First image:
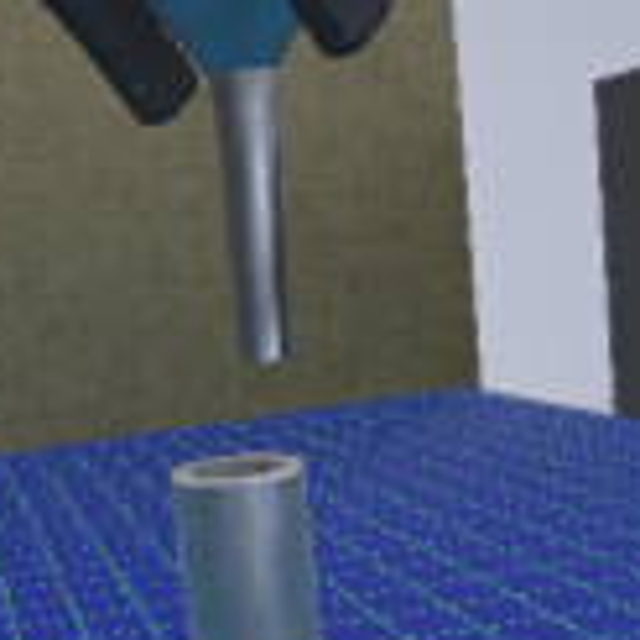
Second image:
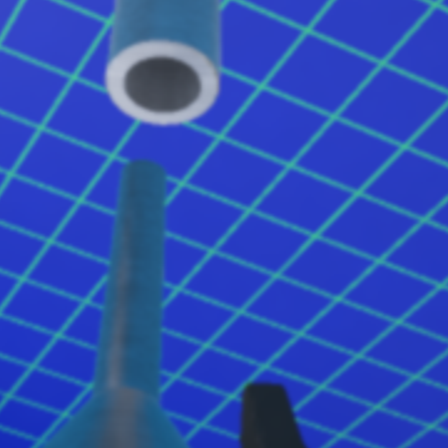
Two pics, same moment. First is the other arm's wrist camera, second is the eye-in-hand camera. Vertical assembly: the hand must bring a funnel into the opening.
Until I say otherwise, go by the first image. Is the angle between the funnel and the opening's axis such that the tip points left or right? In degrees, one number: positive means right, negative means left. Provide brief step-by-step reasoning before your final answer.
Tip at (265, 358)
30 mm back along its center line: (248, 150)
If it were straight, that would be at (244, 150)
The difference has a component of 5.0 px right
At about 7.14 px/mm, that's 5.0 / 7.14 = 0.7 mm
Its back end leans asin(0.7 / 30) = 1° that way, so its tip points left
Final answer: -1
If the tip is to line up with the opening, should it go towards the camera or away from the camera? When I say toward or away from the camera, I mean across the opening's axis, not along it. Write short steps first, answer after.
The first image: tip at (265, 358), opening at (236, 467)
The second image: tip at (143, 174), opening at (162, 85)
Let g be the gap along the axis, d the offset away from the first image's camera, and s the offset to the right in the first image
s ≈ 5.7 mm
In the first image it looks 15.4 mm out along the axis: 0.98 g + 0.2 d = 15.4
In the second image it looks -2.0 mm across the axis (right is positive): 0.76 d - 0.64 s = -2.0
Solving: g = 15.3 mm, d = 2.2 mm
Final answer: Towards
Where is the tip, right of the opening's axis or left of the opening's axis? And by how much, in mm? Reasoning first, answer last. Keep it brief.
Tip at (265, 358), opening at (236, 467)
Gap along the axis ≈ 15.3 mm
Pushed straight in, it lands at (275, 461)
Its miss has a component of 39.4 px right
Scale that way ≈ 6.88 px/mm
Offset = 39.4 / 6.88 = 5.7 mm
Final answer: 5.7 mm right
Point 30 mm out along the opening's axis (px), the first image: (214, 263)
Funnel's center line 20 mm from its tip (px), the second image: (135, 277)
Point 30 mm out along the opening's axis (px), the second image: (152, 223)
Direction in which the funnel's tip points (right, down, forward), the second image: [0.09, -0.65, 0.75]
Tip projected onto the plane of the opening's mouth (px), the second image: (149, 108)
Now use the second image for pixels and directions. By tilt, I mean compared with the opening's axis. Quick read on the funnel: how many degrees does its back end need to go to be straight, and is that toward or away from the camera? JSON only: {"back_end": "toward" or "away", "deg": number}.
{"back_end": "toward", "deg": 2}
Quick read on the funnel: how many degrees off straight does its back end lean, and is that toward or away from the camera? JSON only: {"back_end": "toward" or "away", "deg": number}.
{"back_end": "away", "deg": 2}
